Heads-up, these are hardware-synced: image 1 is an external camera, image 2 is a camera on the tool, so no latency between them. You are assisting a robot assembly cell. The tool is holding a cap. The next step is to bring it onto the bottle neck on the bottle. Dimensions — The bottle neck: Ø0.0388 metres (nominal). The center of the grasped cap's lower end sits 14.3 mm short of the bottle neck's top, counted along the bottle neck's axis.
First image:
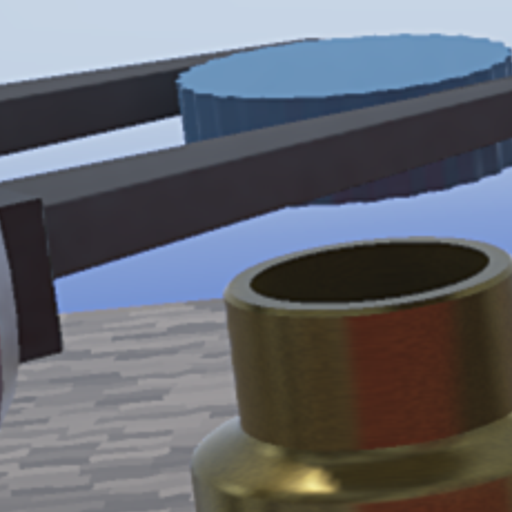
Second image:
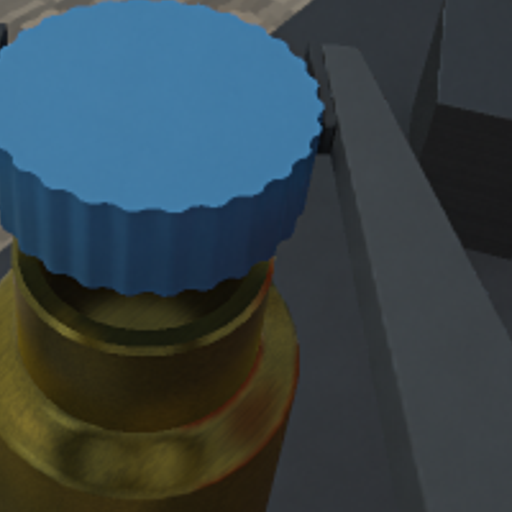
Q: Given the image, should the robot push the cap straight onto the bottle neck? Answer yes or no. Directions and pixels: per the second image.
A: Yes. It's lined up and straight, so slide it straight on.
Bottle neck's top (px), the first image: (370, 271)
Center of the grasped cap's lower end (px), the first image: (358, 167)
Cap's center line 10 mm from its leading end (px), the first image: (350, 93)
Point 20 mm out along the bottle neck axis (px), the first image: (354, 125)
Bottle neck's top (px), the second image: (144, 239)
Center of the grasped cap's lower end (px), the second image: (149, 168)
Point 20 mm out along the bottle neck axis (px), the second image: (150, 136)
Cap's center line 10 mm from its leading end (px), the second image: (152, 112)
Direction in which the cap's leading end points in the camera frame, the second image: [-0.07, 0.81, 0.58]
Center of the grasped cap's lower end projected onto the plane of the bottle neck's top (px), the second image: (145, 239)
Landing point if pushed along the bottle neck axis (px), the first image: (370, 271)
